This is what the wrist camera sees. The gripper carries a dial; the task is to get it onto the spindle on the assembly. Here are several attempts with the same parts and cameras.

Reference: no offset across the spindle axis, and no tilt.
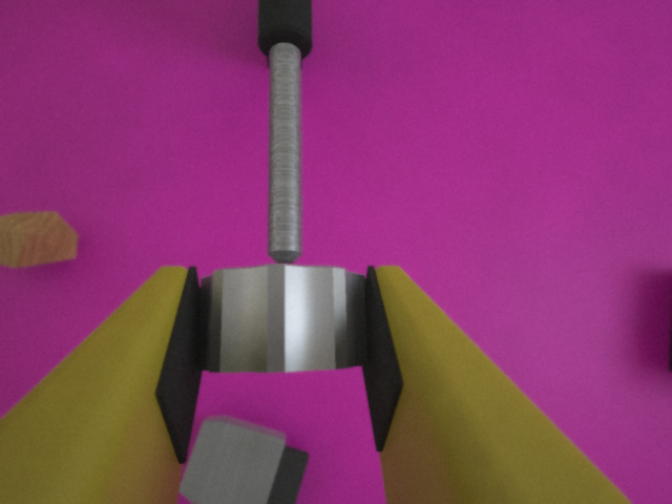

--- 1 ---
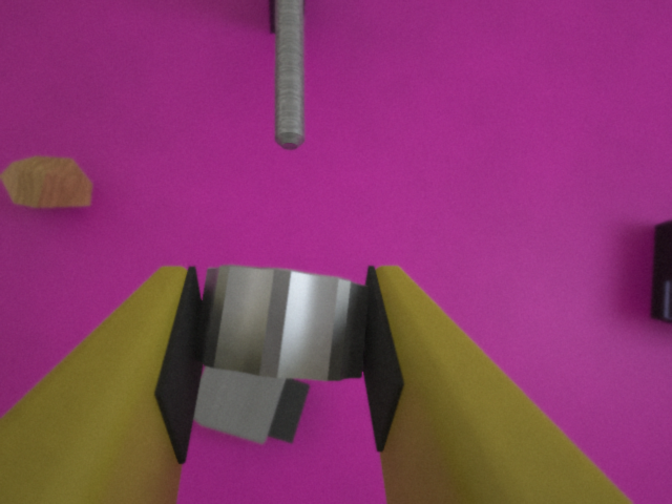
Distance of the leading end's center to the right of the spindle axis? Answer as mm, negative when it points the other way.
0.1
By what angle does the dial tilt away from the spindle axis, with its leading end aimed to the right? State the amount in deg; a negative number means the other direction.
8

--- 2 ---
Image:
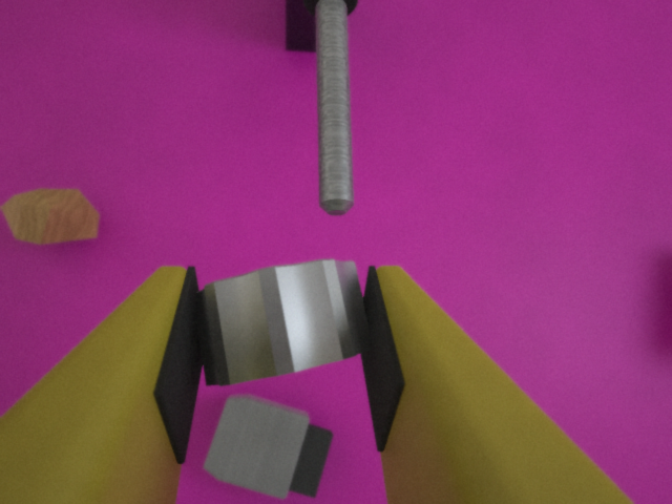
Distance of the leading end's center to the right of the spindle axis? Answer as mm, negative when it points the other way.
-10.0
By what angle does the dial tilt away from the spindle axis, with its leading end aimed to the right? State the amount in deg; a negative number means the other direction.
-11

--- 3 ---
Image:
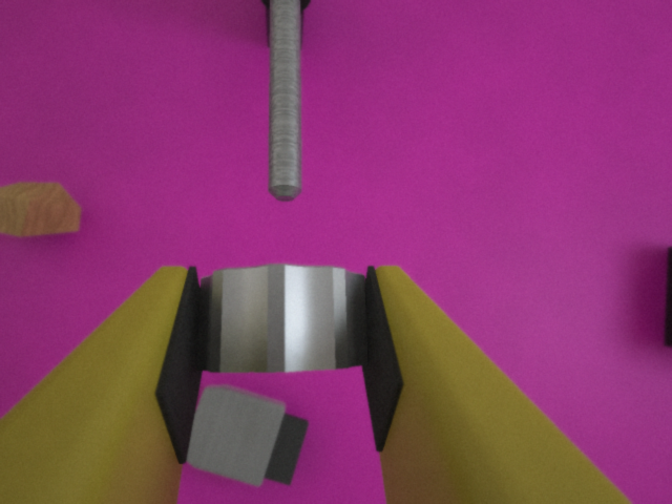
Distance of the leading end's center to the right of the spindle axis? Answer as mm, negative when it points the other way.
0.0
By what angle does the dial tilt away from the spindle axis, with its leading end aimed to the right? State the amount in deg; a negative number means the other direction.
0

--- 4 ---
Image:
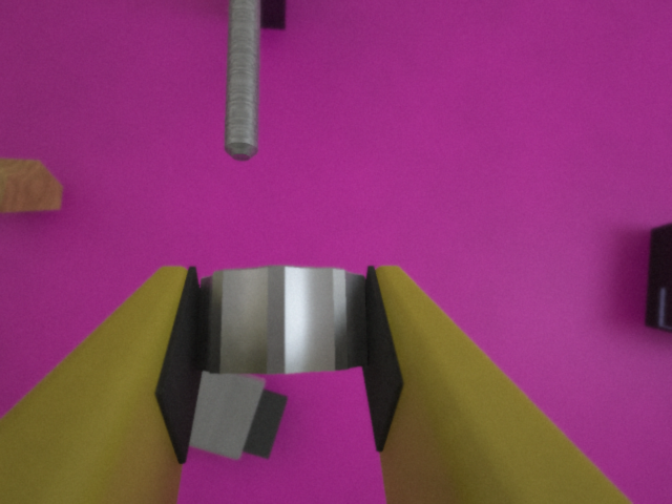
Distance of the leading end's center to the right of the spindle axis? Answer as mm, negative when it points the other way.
7.5
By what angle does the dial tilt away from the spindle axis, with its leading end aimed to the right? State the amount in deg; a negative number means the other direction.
0

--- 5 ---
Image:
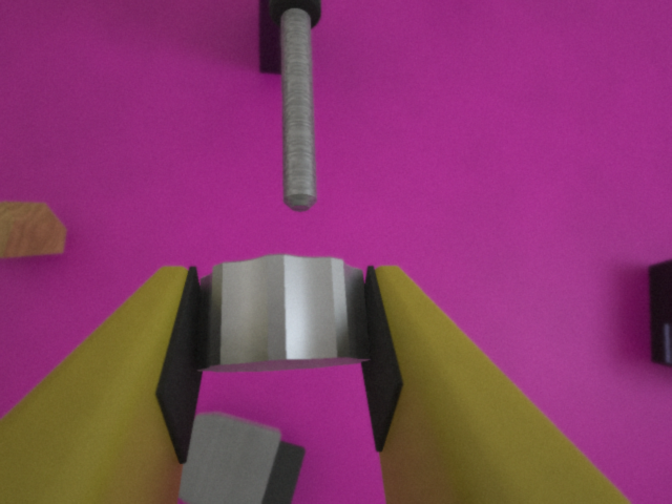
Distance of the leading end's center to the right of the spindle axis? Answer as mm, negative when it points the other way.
-2.9
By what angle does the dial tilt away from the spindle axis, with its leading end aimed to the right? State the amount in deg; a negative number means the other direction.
-1

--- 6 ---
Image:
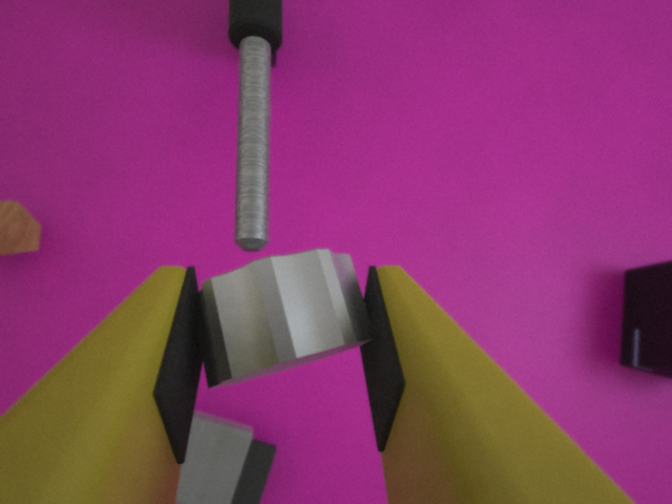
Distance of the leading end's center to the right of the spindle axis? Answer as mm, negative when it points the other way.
3.7
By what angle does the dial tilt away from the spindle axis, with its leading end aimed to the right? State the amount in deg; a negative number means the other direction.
-14

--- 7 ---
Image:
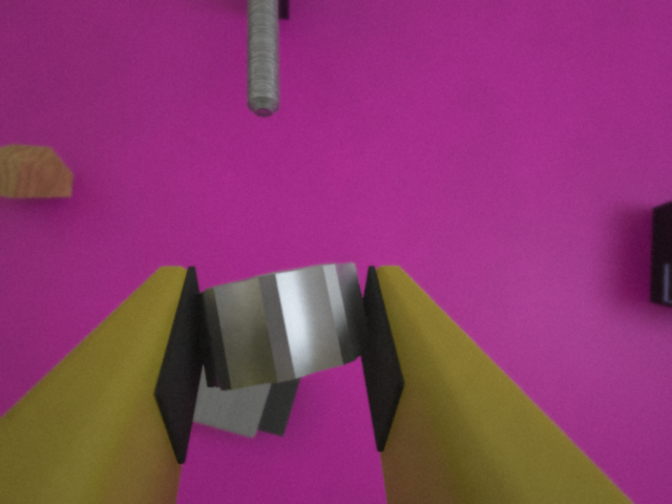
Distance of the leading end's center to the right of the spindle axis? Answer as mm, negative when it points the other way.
1.8
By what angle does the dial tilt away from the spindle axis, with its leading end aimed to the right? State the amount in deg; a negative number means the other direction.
-10
